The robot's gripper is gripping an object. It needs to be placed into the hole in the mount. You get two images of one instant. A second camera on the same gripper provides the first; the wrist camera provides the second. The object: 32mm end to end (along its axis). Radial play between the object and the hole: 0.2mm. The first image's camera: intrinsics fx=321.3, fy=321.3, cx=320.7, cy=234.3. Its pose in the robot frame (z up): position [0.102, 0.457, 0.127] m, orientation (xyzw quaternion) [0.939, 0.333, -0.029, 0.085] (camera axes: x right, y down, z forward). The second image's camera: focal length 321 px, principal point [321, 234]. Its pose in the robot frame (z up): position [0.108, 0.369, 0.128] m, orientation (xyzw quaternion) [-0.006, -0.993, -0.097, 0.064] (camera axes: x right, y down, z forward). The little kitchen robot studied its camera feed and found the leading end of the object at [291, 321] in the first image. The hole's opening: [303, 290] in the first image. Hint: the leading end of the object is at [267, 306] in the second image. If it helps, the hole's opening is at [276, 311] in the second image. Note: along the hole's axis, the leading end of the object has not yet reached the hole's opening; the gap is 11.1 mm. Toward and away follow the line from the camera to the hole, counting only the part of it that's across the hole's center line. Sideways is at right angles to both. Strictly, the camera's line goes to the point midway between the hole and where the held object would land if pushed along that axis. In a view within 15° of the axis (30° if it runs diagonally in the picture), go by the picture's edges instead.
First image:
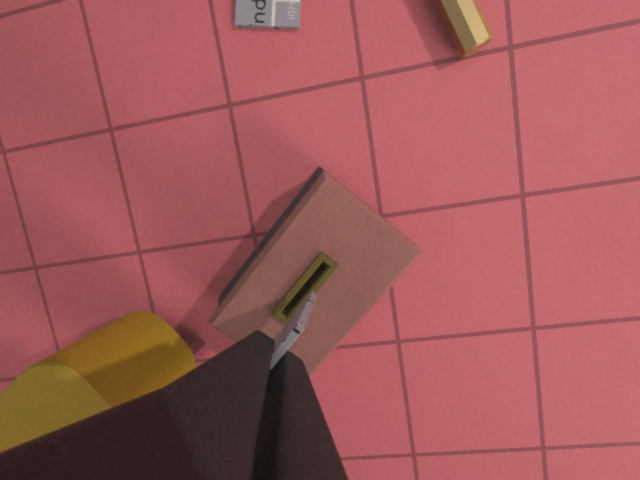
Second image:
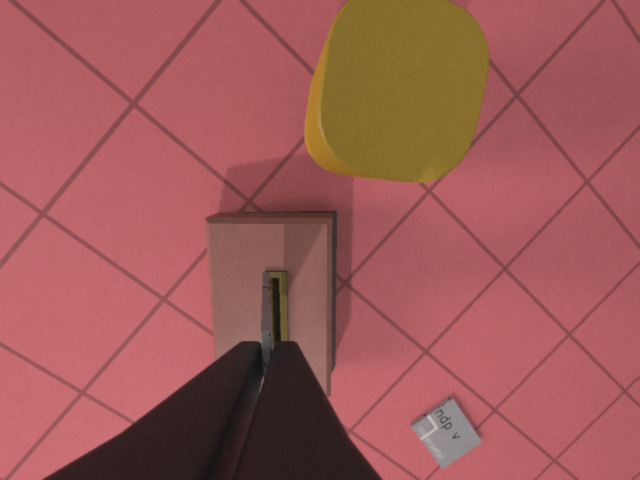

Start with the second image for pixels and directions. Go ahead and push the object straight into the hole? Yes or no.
No. Tilt the object's rear end 12° to the left, pivoting on its leading end. Shift the object 3 mm to the right and 6 mm away from the viewer. Then slide it straight in.
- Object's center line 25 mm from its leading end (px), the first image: [274, 353]
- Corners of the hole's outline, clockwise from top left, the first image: [322, 262], [328, 266], [285, 317], [280, 313]
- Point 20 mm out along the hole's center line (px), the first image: [300, 318]
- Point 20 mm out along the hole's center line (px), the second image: [265, 340]
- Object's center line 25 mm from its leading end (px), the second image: [268, 358]
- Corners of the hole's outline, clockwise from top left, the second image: [271, 278], [279, 278], [280, 343], [273, 343]
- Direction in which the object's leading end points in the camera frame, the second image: [-0.16, -0.29, 0.94]
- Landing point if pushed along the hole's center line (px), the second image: [273, 293]
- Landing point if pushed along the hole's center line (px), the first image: [294, 305]

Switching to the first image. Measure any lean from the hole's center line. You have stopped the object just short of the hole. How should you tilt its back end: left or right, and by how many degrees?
Right, 6°
